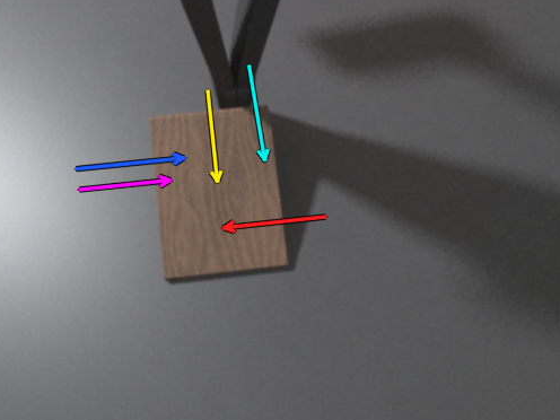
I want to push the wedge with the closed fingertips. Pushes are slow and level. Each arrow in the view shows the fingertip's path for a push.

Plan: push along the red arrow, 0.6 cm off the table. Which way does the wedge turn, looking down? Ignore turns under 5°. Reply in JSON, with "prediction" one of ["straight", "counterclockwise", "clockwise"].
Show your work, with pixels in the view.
The push goes from (324, 216) to (224, 227).
In the view, it goes mostly left.
The center of mass is at (216, 177).
The push's line passes below the center of mass.
Pushing left, below the center of mass, turns it clockwise.
Answer: {"prediction": "clockwise"}
